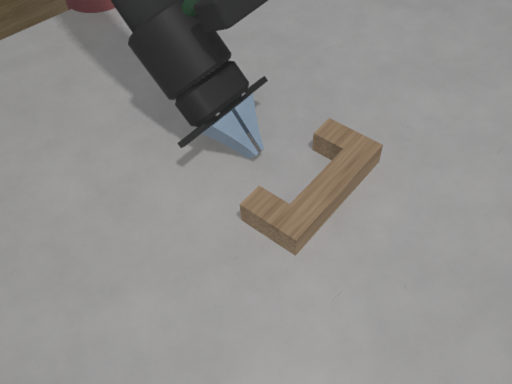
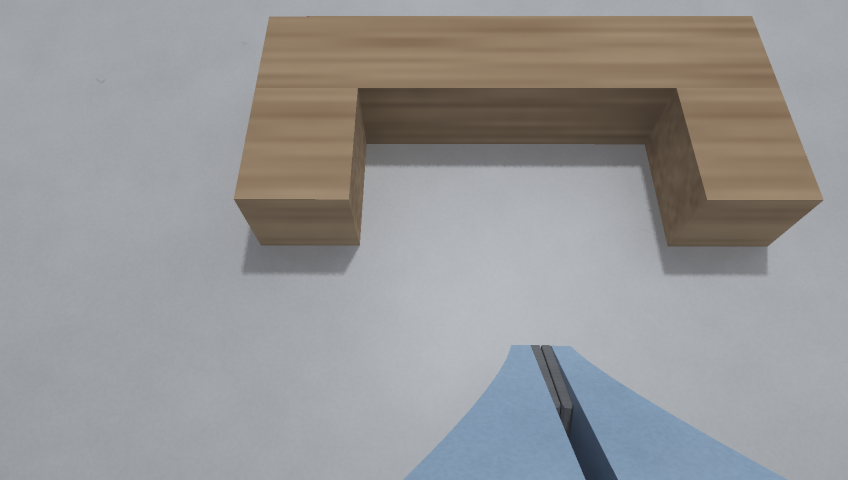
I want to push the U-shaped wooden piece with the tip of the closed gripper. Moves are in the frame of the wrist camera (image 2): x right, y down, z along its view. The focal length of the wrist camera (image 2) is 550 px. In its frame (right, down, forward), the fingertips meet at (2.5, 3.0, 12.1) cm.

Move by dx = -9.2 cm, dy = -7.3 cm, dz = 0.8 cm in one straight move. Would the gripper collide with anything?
Yes.

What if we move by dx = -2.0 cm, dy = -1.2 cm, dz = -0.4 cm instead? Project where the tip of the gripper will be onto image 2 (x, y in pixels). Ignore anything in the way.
(446, 324)

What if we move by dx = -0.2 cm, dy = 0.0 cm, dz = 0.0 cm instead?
(526, 377)
